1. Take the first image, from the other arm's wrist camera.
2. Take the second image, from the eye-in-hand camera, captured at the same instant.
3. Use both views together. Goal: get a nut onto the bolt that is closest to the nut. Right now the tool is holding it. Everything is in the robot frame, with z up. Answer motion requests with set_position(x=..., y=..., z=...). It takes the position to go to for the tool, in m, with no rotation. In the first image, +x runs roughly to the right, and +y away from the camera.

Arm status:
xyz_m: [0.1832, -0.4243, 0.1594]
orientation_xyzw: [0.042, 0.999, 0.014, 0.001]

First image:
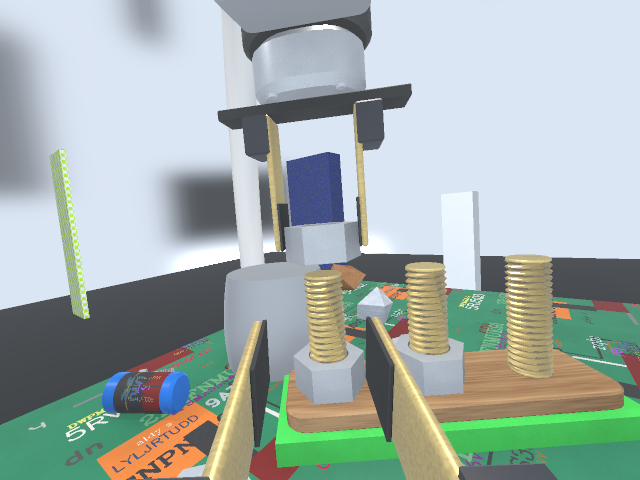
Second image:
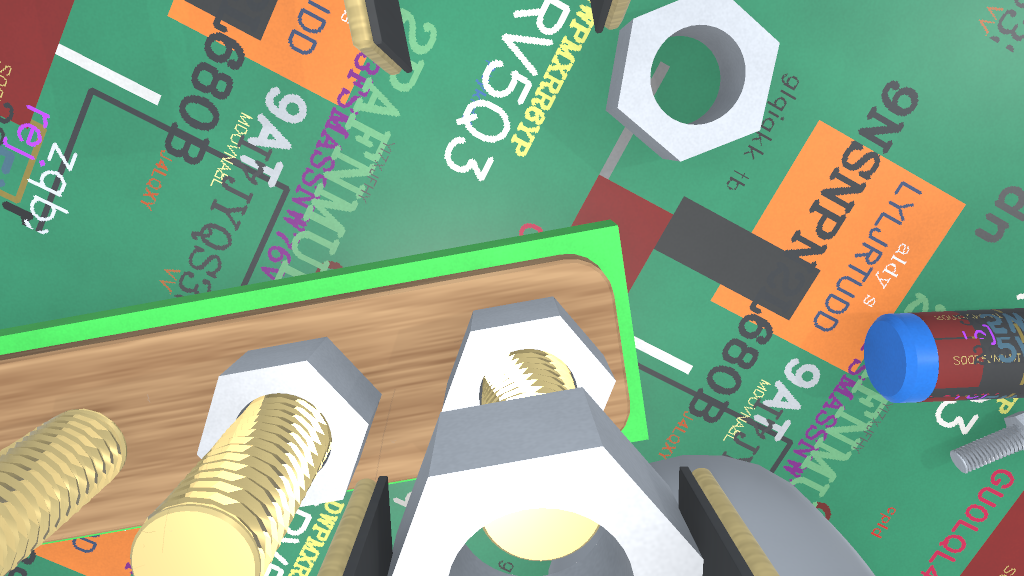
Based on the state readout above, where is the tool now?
[0.1832, -0.4243, 0.1594]
